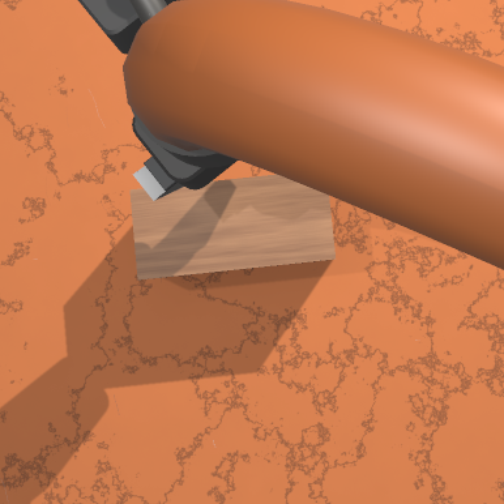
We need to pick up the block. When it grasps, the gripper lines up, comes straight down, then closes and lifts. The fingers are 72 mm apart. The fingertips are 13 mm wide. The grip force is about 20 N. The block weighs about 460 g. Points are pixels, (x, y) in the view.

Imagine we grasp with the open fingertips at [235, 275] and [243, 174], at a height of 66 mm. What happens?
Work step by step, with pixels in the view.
Way in: clear.
The fingers overlap it by 24 mm from their tips.
Width at the pads: 65 mm
Once gripped, the pads press on it about 10° from head-on.
Weight: about 460 g
Center of mass: [238, 227], 3 mm horizontally from the middle of where it's gripped
The pads can hold that.
Answer: It's held firmly, and lifts cleanly.
